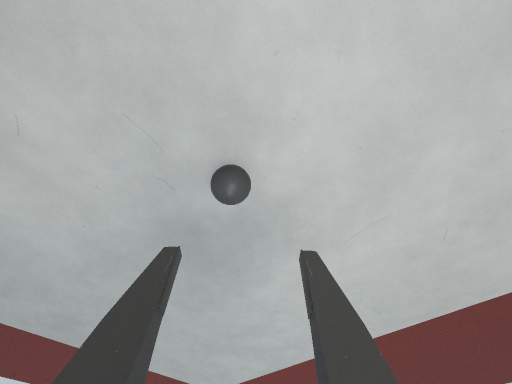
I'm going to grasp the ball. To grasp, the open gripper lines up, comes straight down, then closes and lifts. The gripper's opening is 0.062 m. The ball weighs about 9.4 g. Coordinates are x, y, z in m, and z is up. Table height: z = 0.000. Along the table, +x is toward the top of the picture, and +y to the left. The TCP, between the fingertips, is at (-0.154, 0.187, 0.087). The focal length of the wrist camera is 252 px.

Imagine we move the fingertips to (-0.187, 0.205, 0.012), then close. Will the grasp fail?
Yes
